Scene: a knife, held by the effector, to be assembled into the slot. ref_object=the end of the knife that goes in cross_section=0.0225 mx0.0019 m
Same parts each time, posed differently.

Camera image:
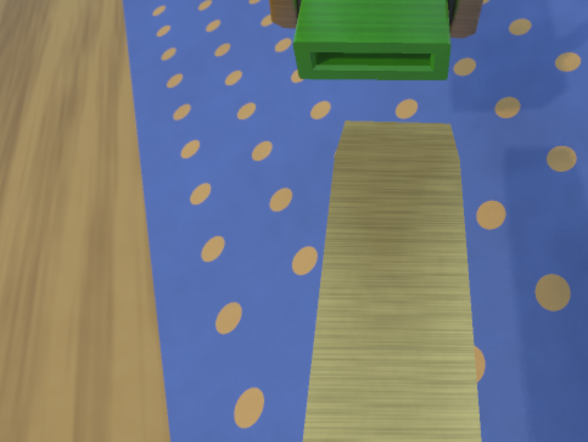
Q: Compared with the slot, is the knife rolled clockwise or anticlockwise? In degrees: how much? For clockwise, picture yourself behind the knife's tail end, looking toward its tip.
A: Clockwise, 2°
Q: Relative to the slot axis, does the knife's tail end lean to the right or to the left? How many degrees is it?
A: 0°
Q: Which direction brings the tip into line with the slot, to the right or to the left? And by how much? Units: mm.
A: Left, 6 mm
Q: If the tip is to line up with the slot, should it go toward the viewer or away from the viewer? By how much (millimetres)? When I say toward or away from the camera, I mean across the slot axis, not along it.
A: Away, 2 mm
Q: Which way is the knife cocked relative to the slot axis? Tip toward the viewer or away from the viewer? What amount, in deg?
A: 0°

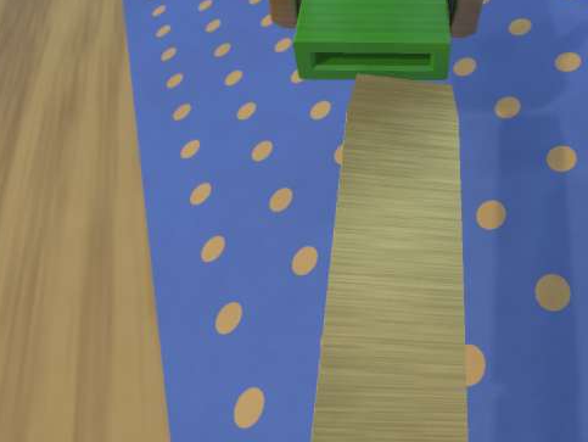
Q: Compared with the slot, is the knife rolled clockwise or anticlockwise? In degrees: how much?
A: Clockwise, 9°
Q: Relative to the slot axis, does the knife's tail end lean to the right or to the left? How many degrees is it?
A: Left, 2°
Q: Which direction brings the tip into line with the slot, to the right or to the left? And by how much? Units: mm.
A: Left, 7 mm
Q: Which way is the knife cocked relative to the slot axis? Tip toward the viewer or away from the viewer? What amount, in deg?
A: Toward, 9°

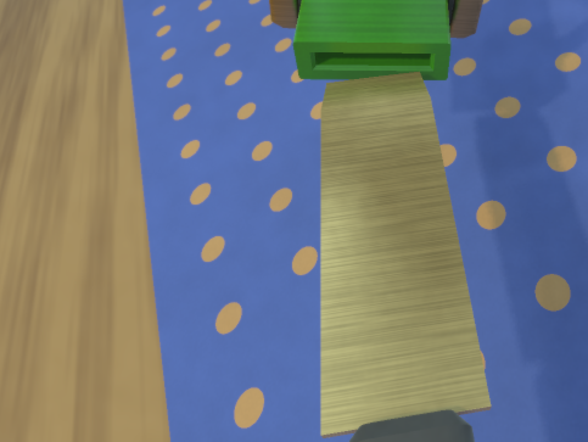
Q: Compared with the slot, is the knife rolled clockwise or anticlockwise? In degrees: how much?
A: Anticlockwise, 3°
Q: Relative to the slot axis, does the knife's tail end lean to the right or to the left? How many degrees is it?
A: Right, 7°
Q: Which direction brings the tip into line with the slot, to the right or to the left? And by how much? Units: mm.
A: 0 mm
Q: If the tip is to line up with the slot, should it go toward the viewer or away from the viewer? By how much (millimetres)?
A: Toward, 2 mm
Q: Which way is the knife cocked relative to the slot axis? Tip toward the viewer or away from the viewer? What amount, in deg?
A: Away, 3°

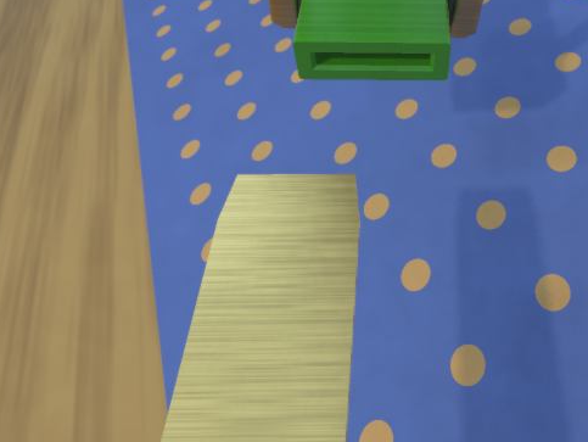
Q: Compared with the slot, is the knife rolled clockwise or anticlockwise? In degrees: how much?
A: Anticlockwise, 2°
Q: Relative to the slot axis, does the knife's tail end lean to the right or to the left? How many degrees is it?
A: 0°
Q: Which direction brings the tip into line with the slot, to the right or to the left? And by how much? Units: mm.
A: Right, 12 mm
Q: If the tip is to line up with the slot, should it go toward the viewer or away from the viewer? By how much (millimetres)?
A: Away, 3 mm
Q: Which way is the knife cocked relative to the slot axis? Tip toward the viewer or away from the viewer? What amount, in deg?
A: 0°

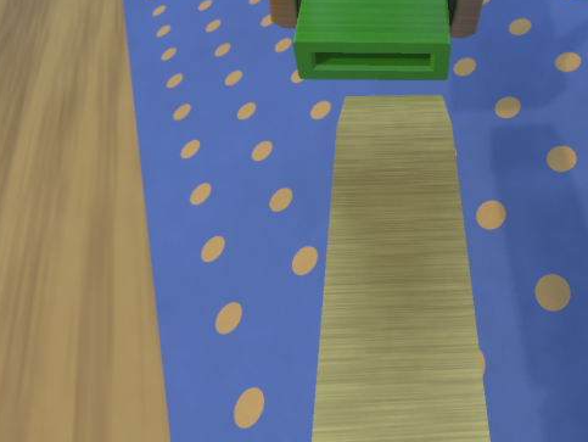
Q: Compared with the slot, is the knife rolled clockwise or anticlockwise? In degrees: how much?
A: 0°
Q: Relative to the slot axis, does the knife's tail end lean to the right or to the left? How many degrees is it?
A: Right, 2°
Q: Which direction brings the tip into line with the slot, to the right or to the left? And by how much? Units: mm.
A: Left, 5 mm
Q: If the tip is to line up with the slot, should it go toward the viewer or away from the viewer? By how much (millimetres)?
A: Toward, 2 mm
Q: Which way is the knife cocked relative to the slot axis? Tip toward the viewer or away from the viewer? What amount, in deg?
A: Away, 4°

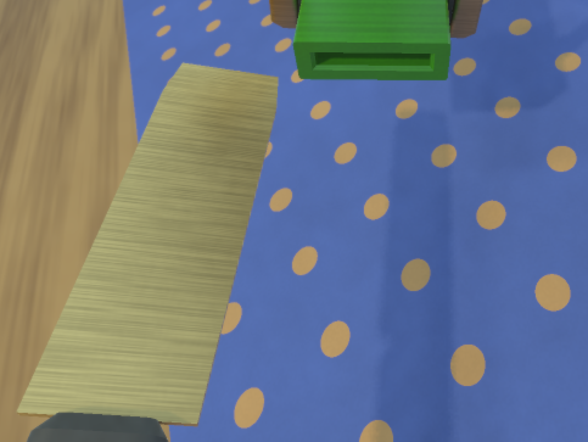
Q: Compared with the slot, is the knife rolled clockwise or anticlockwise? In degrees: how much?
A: Clockwise, 11°
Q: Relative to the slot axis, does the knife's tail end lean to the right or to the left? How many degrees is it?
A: Left, 2°
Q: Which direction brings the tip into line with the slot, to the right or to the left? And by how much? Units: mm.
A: Right, 29 mm
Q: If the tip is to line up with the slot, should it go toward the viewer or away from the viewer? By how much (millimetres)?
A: Toward, 9 mm
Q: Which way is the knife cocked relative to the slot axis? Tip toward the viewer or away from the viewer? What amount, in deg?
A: Away, 1°

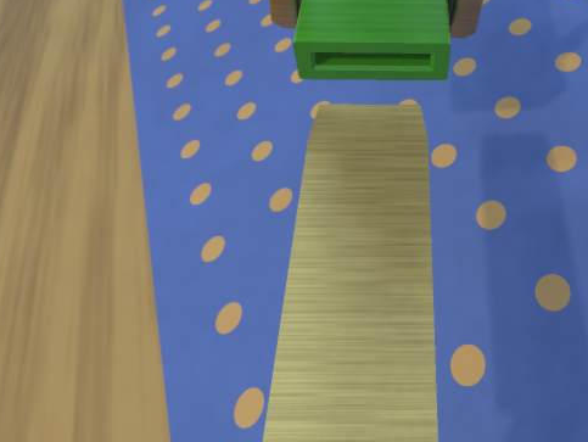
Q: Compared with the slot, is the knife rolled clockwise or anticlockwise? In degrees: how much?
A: 0°
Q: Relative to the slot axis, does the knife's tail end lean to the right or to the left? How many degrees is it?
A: 0°
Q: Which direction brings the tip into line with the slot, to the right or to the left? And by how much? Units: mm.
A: 0 mm
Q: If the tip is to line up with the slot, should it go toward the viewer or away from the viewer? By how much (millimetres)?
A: 0 mm
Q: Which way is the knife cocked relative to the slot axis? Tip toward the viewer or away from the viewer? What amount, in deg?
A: 0°

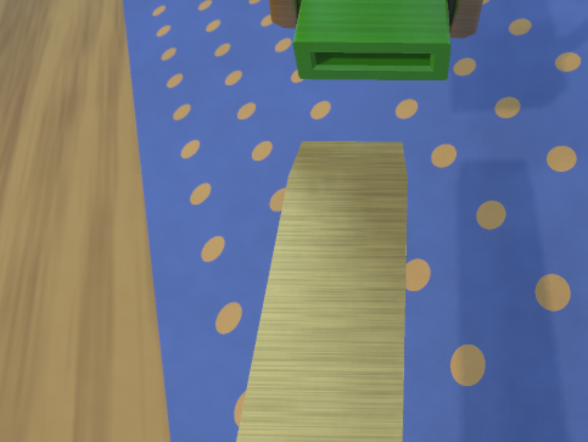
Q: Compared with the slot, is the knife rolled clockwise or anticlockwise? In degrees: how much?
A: Anticlockwise, 2°
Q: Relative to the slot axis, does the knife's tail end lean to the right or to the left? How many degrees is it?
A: Left, 1°
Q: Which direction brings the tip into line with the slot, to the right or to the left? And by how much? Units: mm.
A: Right, 3 mm
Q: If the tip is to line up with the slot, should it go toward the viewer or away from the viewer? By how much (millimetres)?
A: Toward, 6 mm
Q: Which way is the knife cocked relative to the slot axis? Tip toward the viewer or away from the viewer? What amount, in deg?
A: Away, 1°
